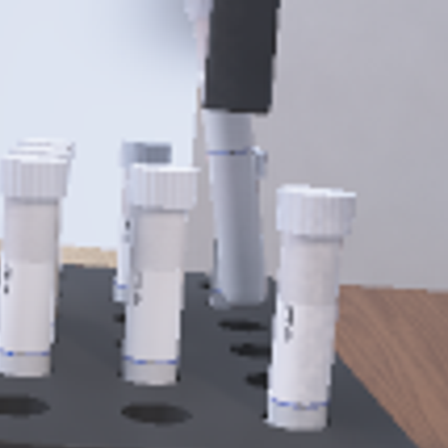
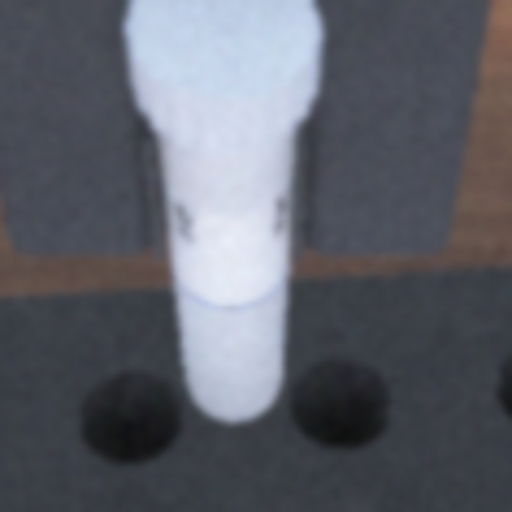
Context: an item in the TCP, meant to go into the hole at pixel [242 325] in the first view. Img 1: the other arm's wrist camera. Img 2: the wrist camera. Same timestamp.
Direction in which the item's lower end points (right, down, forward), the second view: [-0.01, 0.51, 0.86]
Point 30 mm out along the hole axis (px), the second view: (110,279)
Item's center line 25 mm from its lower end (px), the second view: (232,307)
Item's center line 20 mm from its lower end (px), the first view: (238,226)
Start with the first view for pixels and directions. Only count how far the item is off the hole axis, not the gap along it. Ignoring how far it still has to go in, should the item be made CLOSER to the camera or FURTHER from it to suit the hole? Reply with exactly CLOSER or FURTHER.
FURTHER
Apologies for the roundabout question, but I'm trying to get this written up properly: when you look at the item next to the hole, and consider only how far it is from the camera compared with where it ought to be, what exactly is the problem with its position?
It's too close to the camera
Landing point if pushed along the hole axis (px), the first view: (245,337)
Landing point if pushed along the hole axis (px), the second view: (235,417)
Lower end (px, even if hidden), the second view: (234,388)
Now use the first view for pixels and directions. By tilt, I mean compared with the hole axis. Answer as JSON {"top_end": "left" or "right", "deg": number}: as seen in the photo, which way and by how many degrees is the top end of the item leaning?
{"top_end": "left", "deg": 11}
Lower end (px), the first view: (247,308)
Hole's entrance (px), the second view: (131,417)
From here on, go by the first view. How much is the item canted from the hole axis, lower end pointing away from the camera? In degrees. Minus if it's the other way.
1
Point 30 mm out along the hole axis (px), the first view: (251,207)
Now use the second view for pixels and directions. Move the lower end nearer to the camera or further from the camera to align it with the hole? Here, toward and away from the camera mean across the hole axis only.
Further
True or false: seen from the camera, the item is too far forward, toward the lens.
True
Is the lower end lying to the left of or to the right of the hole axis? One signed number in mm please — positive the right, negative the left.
12.7
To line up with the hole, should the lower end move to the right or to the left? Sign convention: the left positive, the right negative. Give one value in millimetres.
12.7
